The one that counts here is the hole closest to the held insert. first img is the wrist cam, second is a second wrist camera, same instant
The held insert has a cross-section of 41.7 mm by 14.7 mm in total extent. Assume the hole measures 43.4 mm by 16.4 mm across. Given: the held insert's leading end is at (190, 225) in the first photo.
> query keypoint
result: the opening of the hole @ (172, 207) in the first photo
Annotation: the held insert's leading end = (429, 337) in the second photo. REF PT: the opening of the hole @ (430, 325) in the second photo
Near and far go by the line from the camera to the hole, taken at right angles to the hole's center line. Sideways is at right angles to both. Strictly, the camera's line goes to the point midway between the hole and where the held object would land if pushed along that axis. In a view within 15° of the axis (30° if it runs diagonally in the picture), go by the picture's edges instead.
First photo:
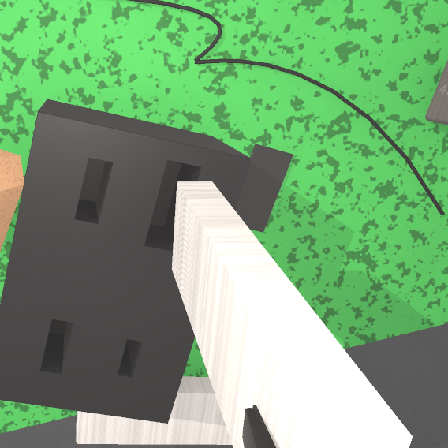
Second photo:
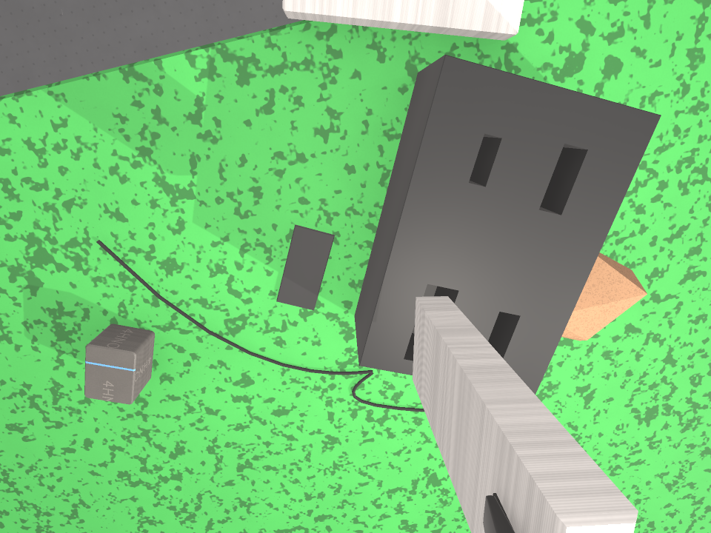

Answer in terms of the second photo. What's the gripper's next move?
Swing the held insert's rear end 3° left and 4° away from the camera, pivoting on its tip. Twist it 13° clockwise, as seen from its rear end. Shift the held insert 3 mm right and 4 mm away from the camera. Then push it straight in.
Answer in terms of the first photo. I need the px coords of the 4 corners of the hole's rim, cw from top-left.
(167, 159), (201, 167), (176, 252), (144, 245)
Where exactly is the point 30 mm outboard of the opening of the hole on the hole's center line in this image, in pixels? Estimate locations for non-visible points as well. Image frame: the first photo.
(188, 232)
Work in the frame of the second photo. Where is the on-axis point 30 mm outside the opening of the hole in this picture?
(445, 357)
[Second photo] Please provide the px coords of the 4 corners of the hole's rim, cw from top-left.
(427, 283), (459, 290), (433, 364), (403, 359)
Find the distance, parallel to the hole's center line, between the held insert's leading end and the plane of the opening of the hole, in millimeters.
17 mm
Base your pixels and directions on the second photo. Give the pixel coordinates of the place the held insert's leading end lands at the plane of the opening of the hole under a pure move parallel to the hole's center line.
(422, 321)
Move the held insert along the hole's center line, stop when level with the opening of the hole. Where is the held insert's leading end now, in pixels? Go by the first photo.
(181, 212)
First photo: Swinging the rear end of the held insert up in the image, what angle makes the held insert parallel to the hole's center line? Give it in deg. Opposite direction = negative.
5
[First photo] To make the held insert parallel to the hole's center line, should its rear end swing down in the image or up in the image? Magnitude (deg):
5° up
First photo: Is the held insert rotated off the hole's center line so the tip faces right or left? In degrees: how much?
1° right
